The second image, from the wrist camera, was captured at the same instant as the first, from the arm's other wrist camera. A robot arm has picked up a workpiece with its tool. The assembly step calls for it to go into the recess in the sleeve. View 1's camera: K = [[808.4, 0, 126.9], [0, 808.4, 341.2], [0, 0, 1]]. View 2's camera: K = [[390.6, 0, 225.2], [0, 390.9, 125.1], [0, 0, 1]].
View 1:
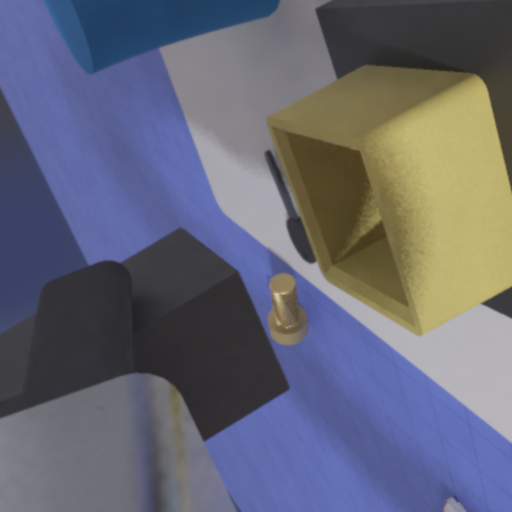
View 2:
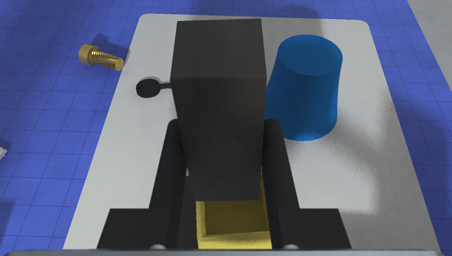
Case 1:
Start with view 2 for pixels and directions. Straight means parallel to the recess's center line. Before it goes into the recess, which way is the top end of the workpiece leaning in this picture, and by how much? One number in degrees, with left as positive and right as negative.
2°
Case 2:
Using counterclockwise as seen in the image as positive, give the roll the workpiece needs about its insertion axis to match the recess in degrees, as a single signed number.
4
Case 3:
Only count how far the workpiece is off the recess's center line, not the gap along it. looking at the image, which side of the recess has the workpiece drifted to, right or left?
left
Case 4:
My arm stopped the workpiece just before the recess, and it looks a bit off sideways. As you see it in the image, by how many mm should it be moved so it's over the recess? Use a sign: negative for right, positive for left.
-5.8 mm
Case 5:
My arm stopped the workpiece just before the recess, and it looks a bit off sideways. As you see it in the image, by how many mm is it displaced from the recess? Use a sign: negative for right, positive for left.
+5.8 mm
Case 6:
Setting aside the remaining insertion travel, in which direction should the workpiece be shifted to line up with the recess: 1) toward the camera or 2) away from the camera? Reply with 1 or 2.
2
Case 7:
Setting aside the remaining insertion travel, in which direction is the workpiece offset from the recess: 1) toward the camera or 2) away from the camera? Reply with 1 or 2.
1
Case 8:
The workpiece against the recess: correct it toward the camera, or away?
away
